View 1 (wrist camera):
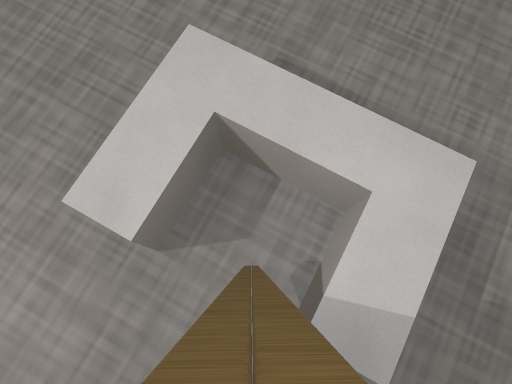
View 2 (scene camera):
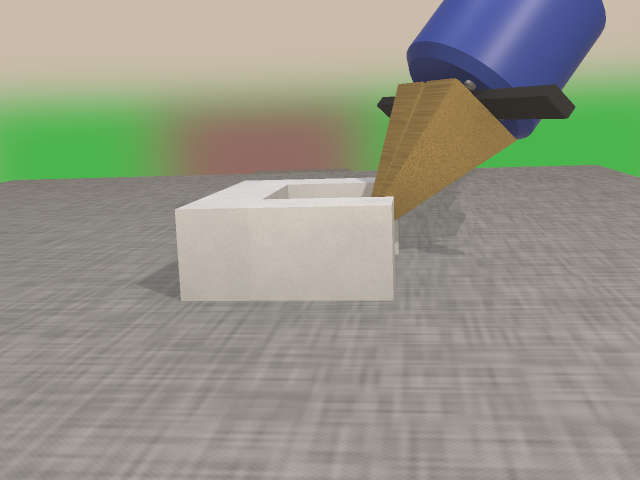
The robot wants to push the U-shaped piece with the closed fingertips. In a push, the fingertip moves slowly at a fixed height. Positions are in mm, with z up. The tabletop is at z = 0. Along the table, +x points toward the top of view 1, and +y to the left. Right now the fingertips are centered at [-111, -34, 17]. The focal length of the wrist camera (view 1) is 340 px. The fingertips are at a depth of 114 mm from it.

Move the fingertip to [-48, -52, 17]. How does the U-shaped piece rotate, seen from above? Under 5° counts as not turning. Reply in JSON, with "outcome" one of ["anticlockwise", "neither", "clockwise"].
{"outcome": "neither"}

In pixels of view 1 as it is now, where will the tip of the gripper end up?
[299, 105]

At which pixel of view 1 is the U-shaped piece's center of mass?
[279, 178]

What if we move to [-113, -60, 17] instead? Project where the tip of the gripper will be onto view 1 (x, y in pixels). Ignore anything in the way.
[329, 280]
